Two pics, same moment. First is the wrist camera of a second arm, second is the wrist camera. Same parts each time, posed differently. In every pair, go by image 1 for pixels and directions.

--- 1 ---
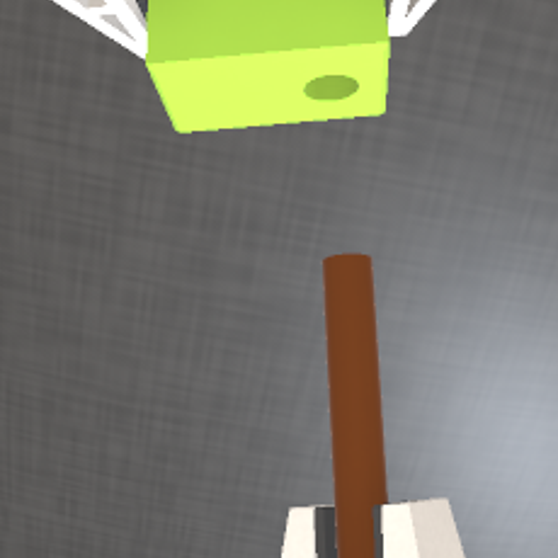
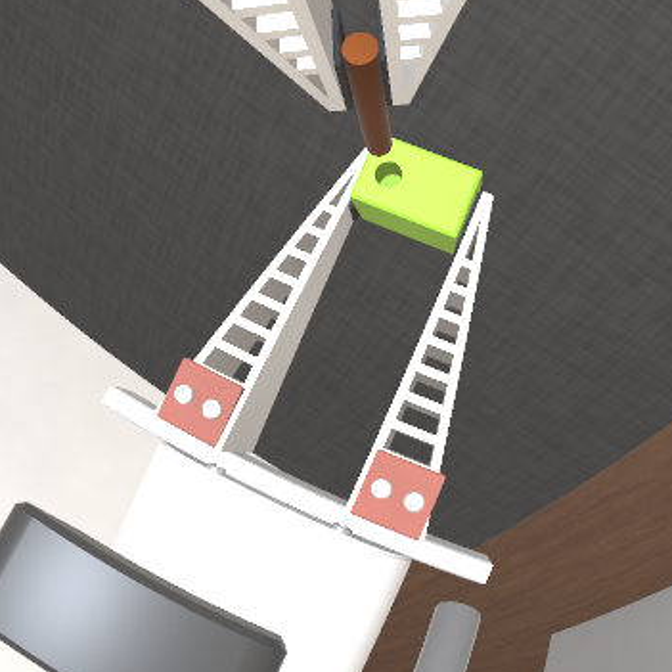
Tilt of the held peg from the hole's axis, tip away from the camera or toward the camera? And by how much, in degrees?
toward, 1°

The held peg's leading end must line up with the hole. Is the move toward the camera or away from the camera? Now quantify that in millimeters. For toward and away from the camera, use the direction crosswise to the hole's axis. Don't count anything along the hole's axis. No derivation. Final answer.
toward, 0.2 mm
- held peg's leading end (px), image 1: (347, 260)

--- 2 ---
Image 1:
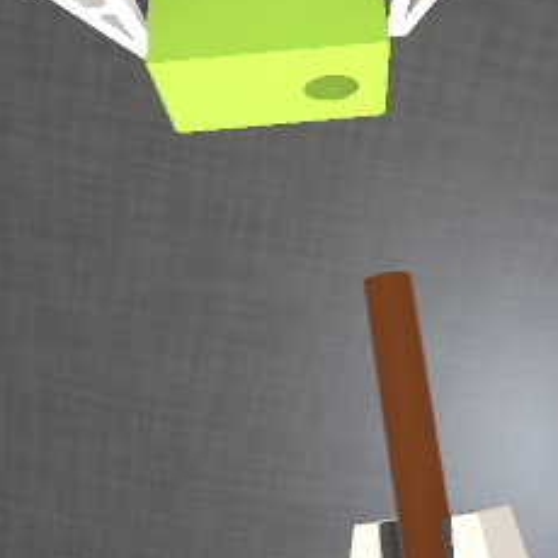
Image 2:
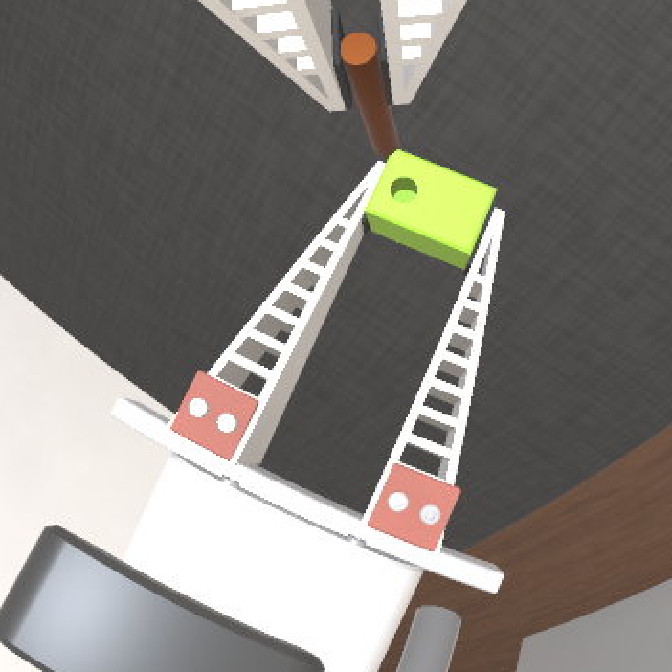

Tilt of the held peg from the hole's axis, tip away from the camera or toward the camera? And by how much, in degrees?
away, 1°

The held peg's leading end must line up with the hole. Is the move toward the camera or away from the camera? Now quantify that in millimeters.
toward, 2.3 mm
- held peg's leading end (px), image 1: (387, 279)

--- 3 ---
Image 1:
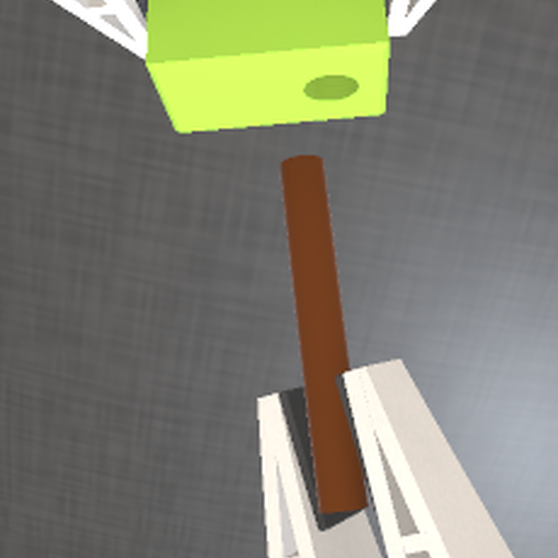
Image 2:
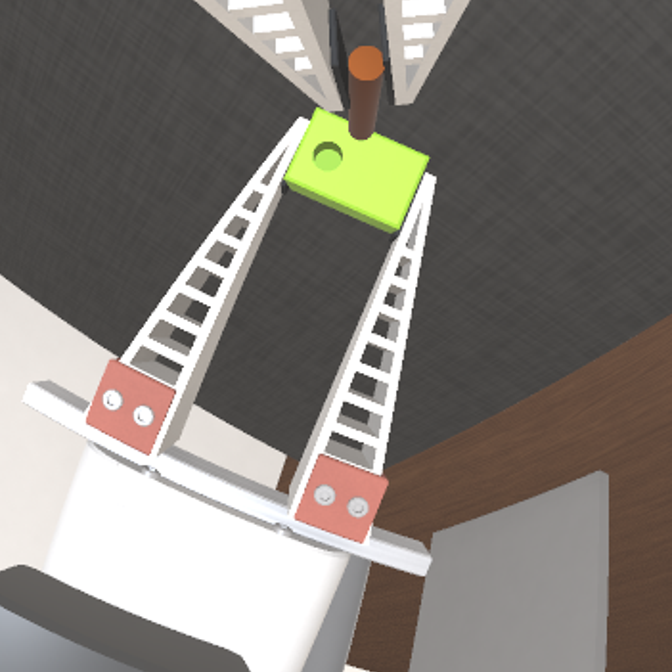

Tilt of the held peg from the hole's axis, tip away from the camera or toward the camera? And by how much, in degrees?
toward, 1°

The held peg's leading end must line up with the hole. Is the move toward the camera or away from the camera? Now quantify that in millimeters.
toward, 8.3 mm
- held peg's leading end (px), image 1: (301, 163)

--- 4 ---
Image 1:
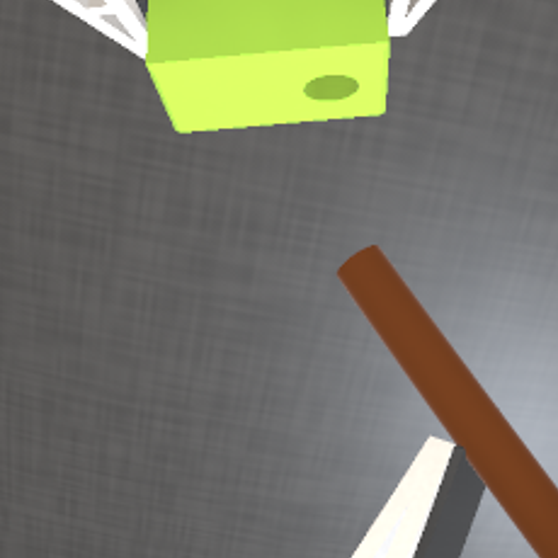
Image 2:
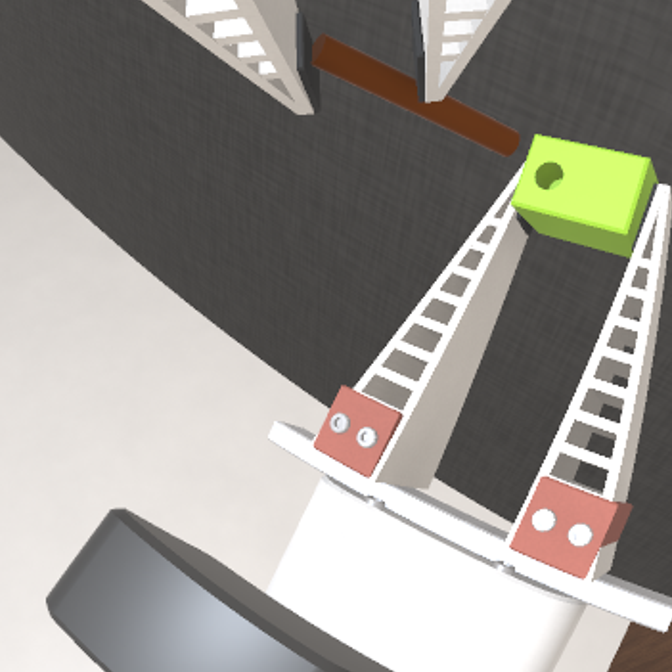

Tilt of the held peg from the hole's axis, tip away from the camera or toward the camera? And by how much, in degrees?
away, 5°

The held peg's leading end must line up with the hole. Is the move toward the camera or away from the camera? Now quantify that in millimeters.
away, 2.1 mm
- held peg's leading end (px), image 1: (358, 261)

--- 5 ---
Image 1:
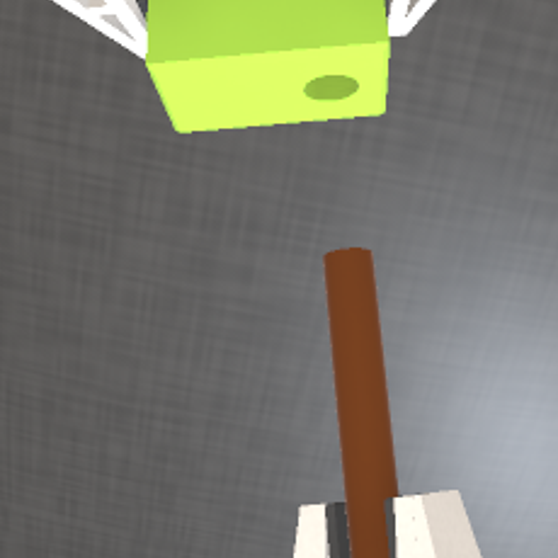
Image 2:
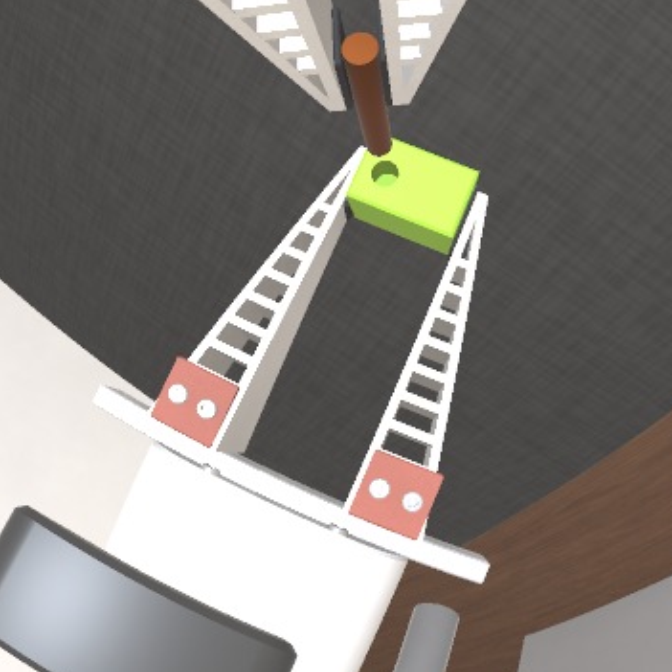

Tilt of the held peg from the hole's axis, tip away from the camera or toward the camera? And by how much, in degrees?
0°

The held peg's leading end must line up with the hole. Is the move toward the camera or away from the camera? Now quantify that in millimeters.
0.0 mm
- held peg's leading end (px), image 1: (347, 255)

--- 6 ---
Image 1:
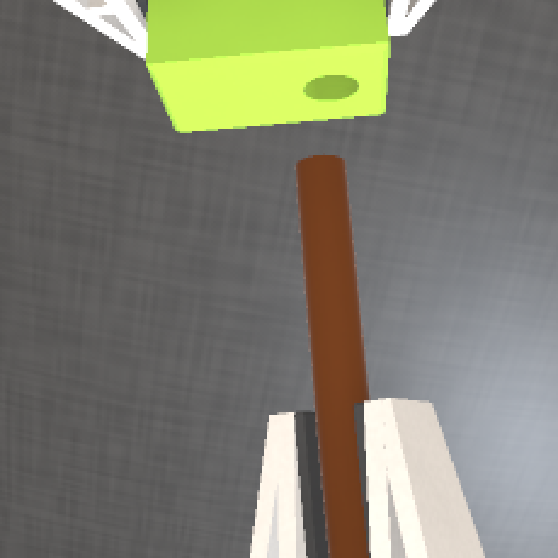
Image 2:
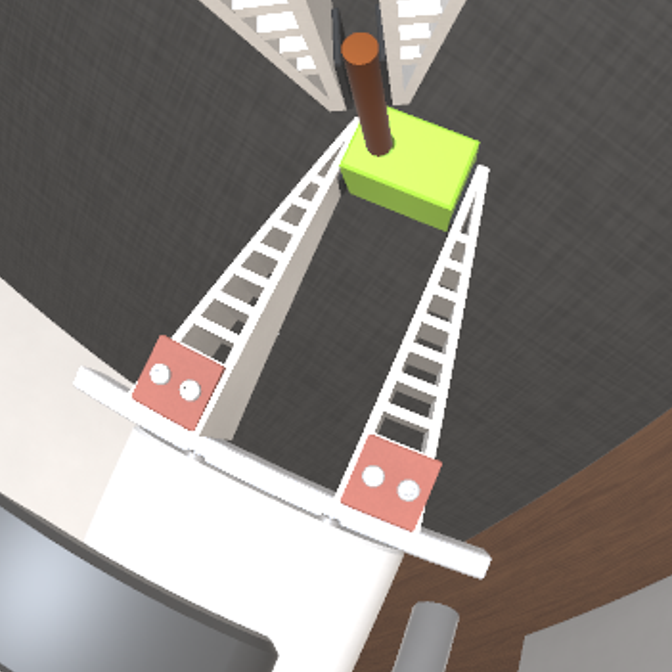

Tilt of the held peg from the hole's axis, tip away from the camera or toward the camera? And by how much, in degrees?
0°

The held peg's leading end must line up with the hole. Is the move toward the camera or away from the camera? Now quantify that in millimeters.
away, 4.1 mm
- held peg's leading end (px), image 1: (320, 164)
